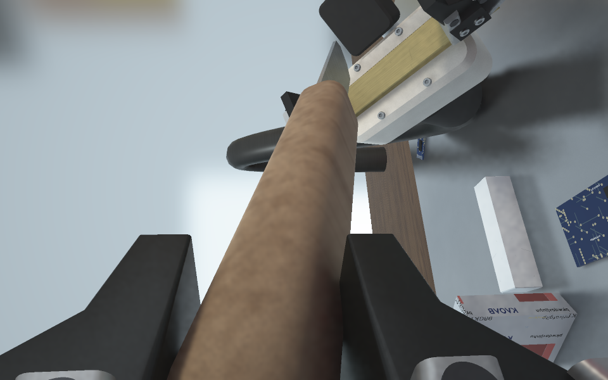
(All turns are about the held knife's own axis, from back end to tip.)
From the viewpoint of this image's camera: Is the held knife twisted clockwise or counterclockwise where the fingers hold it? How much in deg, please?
Counterclockwise, 27.5 degrees

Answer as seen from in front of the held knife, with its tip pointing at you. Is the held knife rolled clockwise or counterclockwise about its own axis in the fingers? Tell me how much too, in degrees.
Clockwise, 27.5 degrees

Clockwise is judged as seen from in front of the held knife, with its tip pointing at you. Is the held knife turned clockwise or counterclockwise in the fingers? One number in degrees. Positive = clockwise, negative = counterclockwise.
27.5

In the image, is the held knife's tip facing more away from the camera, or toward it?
Away
